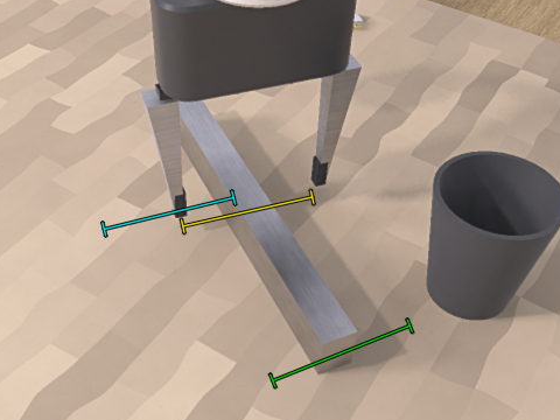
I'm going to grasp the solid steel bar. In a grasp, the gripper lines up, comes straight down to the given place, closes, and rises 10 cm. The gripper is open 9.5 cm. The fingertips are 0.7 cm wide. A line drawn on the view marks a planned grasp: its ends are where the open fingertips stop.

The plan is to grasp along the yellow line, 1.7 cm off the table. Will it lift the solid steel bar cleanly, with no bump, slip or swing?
Yes
